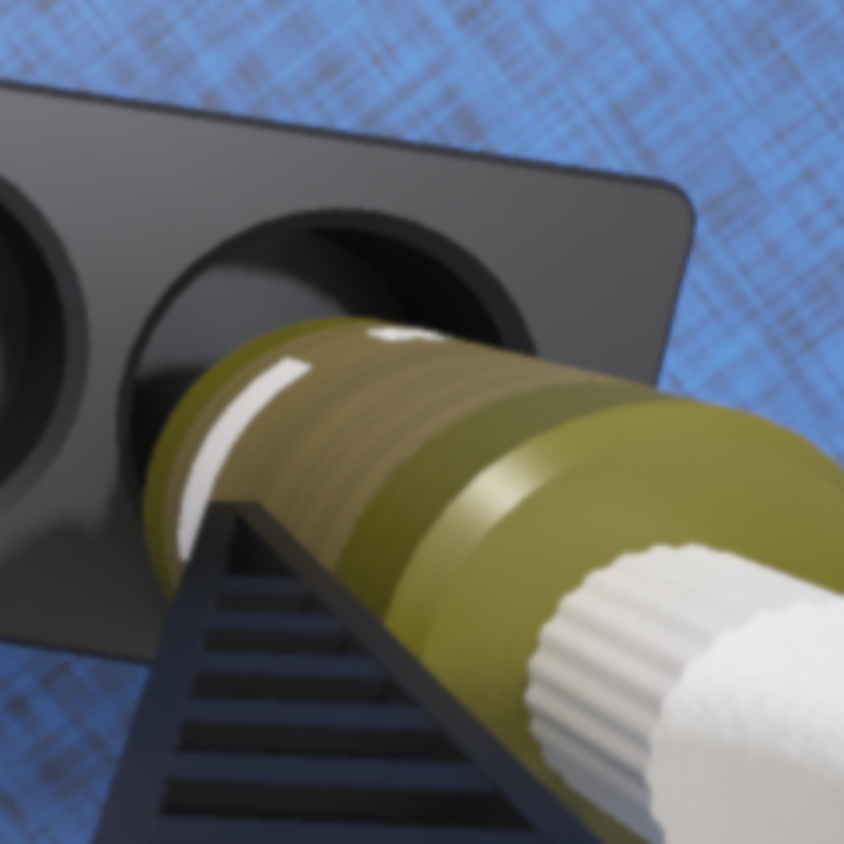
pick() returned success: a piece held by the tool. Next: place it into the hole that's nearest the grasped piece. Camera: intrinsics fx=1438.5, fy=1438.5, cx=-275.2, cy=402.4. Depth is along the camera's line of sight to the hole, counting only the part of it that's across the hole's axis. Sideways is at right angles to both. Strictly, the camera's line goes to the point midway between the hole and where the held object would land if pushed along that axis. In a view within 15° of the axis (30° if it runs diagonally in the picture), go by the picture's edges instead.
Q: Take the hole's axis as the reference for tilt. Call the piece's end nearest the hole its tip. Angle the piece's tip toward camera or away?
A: away
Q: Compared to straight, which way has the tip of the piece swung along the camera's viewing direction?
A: Toward the camera
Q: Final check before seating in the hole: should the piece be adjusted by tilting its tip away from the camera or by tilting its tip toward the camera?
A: It should be adjusted by tilting its tip 5° away from the camera.
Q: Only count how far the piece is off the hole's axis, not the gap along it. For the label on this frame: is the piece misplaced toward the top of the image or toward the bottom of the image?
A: Bottom
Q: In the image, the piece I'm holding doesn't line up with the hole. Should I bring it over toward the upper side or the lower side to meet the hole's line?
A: upper
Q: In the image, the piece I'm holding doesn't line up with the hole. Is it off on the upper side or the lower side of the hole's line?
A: lower
